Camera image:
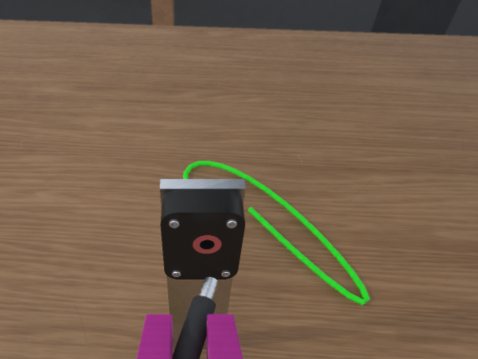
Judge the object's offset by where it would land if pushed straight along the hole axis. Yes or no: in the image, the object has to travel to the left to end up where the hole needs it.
Yes
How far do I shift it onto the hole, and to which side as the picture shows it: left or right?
1.4 mm to the left
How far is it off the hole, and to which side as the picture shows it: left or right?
1.4 mm to the right
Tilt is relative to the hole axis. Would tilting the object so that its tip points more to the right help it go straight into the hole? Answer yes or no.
no
